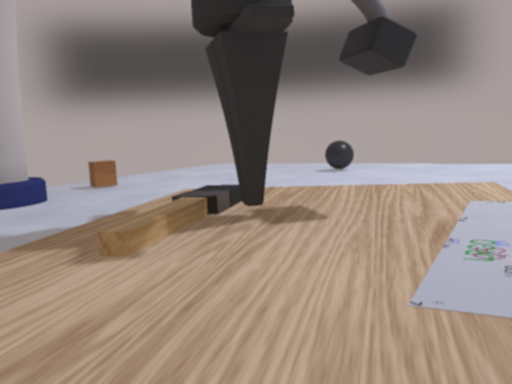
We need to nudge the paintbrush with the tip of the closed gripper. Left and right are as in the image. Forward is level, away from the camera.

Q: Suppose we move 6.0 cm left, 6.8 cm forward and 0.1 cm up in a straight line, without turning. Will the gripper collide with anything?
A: Yes.
